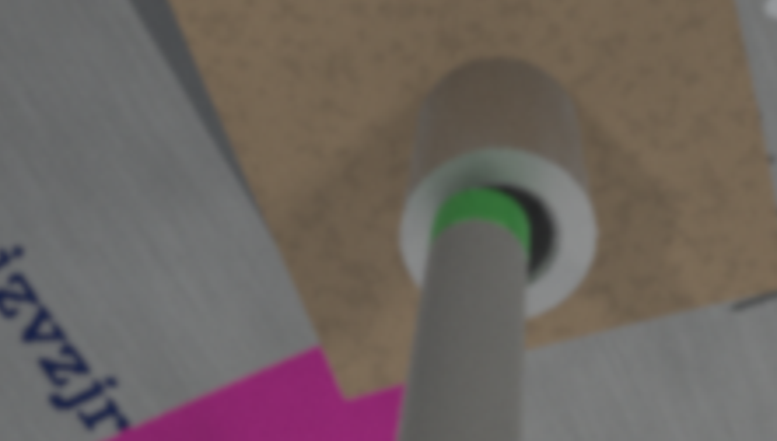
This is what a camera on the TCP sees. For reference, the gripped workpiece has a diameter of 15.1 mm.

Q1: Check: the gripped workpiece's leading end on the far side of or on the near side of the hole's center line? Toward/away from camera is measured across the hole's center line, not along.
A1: near side
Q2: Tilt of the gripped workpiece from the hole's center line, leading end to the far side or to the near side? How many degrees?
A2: 3° to the near side
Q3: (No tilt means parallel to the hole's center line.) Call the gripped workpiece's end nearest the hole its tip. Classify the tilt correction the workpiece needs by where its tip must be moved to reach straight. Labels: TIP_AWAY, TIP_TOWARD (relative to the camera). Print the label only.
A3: TIP_AWAY
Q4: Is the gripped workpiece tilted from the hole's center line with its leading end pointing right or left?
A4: right
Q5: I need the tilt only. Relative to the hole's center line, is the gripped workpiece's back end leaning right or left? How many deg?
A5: 2° left
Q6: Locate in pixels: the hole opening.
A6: (498, 238)
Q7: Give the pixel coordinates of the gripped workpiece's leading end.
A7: (480, 228)
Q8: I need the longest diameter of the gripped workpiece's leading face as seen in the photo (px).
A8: 84
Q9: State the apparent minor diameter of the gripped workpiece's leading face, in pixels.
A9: 72
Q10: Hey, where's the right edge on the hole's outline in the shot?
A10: (554, 238)
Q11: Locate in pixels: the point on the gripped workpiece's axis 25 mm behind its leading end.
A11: (471, 312)
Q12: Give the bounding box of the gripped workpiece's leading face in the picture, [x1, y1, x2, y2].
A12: [438, 191, 521, 263]
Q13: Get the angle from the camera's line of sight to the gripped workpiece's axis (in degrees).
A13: 28
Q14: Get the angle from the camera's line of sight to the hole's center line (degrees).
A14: 26
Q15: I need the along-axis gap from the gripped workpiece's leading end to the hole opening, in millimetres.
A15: 2
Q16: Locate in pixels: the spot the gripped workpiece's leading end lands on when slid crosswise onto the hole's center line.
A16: (498, 245)
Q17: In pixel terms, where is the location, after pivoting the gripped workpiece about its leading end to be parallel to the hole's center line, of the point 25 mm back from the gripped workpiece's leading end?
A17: (479, 305)
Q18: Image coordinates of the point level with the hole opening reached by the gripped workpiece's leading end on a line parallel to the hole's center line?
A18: (480, 221)
